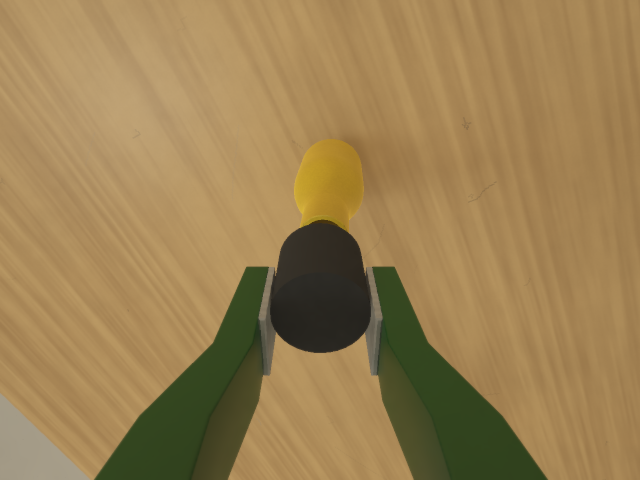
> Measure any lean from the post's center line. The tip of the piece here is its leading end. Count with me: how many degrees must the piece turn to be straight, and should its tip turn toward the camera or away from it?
2 degrees, away from the camera.
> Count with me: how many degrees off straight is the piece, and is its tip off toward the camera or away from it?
2 degrees, toward the camera.
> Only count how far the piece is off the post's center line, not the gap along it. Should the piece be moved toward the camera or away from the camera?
away from the camera
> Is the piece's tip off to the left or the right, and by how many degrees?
The left, 3°
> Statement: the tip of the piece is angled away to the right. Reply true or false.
false
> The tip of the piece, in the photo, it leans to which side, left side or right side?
left
